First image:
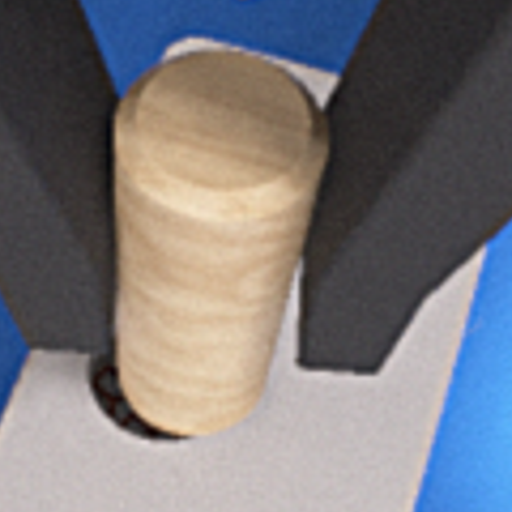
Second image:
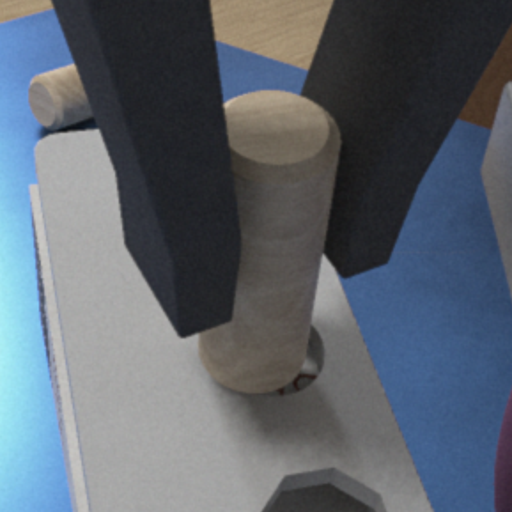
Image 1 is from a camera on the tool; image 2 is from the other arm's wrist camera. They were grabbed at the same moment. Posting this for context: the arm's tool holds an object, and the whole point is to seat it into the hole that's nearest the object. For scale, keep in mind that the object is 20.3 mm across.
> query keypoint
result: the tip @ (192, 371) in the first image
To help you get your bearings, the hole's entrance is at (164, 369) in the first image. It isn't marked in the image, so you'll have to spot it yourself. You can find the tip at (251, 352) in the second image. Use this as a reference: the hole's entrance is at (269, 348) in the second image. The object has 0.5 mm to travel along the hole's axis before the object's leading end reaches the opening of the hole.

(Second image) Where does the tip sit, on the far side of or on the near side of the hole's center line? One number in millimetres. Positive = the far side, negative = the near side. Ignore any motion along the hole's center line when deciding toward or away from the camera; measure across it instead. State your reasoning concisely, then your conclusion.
The second image: tip at (251, 352), hole at (269, 348)
The first image: tip at (192, 371), hole at (164, 369)
Let g be the gap along the axis, d the offset away from the second image's camera, and s the offset to the right in the second image
s ≈ -3.2 mm
In the second image it looks -1.5 mm out along the axis: 0.6 g + 0.8 d + 0.01 s = -1.5
In the first image it looks -0.5 mm out along the axis: 0.41 g - 0.65 d + 0.64 s = -0.5
Solving: g = 0.4 mm, d = -2.1 mm
So: -2.1
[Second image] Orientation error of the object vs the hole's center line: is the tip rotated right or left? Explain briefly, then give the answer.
Tip at (251, 352)
50 mm back along its center line: (270, 166)
If it were straight, that would be at (282, 161)
The difference has a component of 11.2 px left
At about 6.44 px/mm, that's 11.2 / 6.44 = 1.7 mm
Its rear end leans asin(1.7 / 50) = 2° that way, so its tip points right
So: Right
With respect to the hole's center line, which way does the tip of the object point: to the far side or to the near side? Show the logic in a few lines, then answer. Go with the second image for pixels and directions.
If it were straight, the object would be seen about 37° from end-on
It's seen about 35° from end-on
Its rear end leans 37 - 35 = 2° to the near side, so its tip points to the far side
So: Far side
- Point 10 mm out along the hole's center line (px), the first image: (163, 338)
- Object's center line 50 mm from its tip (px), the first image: (217, 168)
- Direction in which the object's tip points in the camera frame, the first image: [-0.05, 0.29, 0.95]
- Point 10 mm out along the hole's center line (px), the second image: (275, 315)
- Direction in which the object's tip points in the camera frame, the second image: [-0.01, 0.71, 0.70]
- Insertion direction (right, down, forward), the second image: [-0.05, 0.73, 0.68]
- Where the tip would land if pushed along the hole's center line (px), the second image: (250, 354)
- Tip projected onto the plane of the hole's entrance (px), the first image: (192, 373)
